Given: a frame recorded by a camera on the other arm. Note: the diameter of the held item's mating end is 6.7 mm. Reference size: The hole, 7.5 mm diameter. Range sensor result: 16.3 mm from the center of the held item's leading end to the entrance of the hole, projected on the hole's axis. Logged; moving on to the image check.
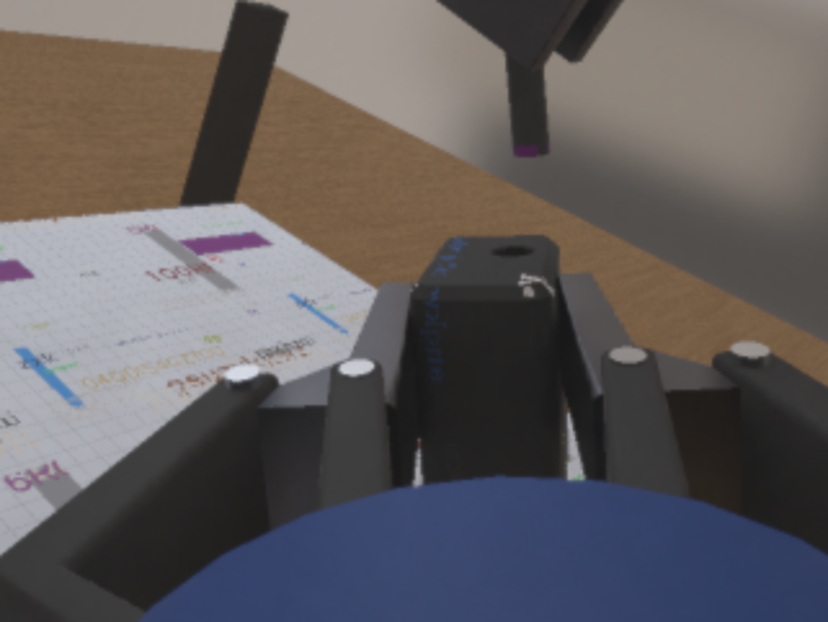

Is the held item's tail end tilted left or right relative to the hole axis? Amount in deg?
2° left
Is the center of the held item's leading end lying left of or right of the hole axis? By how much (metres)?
0.0042 m right
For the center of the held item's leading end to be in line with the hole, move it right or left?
left
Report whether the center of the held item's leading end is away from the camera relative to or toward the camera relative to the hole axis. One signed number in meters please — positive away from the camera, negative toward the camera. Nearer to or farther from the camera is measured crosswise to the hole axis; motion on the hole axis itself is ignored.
0.0066
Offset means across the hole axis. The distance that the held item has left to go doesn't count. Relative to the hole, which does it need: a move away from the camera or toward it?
toward
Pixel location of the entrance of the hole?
x=512, y=250
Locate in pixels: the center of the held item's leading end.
x=531, y=153
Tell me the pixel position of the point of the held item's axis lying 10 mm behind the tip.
x=527, y=98
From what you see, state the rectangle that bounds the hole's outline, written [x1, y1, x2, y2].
[491, 245, 534, 256]
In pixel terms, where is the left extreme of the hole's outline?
x=491, y=251
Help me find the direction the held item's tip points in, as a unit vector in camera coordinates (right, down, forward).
[0.10, 0.98, 0.16]
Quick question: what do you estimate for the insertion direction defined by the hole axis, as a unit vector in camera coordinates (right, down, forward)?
[0.06, 0.99, 0.10]
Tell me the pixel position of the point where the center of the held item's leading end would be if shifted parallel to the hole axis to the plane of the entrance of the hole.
x=536, y=241
